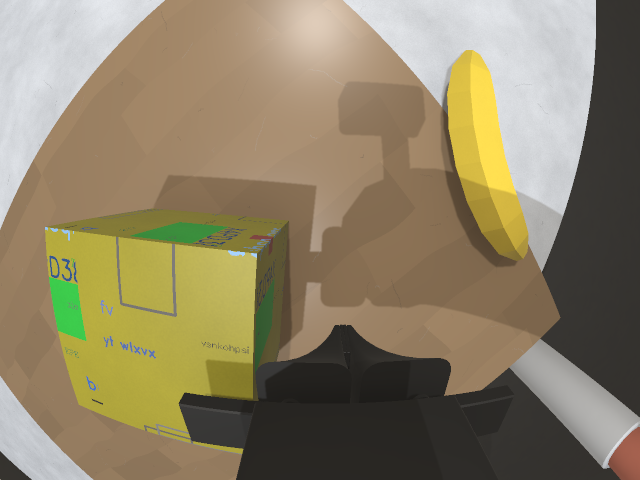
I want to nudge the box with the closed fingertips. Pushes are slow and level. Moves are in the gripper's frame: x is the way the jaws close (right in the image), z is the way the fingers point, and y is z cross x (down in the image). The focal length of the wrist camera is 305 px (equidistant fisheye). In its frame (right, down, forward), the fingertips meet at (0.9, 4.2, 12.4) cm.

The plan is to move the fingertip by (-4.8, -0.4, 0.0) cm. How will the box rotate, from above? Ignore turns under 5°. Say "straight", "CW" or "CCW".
straight
